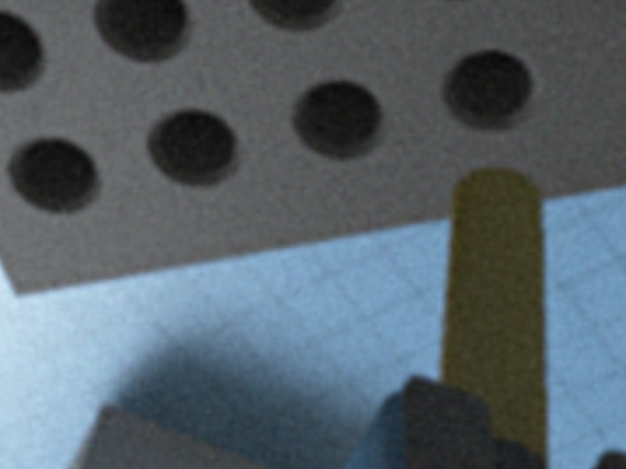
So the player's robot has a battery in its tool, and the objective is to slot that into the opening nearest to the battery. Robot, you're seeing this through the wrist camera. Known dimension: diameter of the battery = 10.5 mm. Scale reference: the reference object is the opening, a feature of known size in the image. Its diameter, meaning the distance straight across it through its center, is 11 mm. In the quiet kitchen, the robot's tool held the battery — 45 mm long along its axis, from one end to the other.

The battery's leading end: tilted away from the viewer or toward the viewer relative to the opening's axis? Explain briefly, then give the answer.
If it were straight, the battery would be seen about 39° from end-on
It's seen about 45° from end-on
Its back end leans 45 - 39 = 6° away from the viewer, so its leading end points toward the viewer
=> Toward

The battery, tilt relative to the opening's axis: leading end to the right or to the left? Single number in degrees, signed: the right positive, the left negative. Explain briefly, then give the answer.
Leading end at (497, 198)
20 mm back along its center line: (493, 350)
If it were straight, that would be at (504, 334)
The difference has a component of 11.1 px to the left
At about 10.22 px/mm, that's 11.1 / 10.22 = 1.1 mm
Its back end leans asin(1.1 / 20) = 3° that way, so its leading end points to the right
=> 3
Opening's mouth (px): (492, 89)
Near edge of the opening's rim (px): (490, 54)
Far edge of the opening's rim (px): (493, 124)
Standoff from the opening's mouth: 21.8 mm
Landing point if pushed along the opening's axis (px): (492, 89)
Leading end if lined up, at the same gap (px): (497, 199)
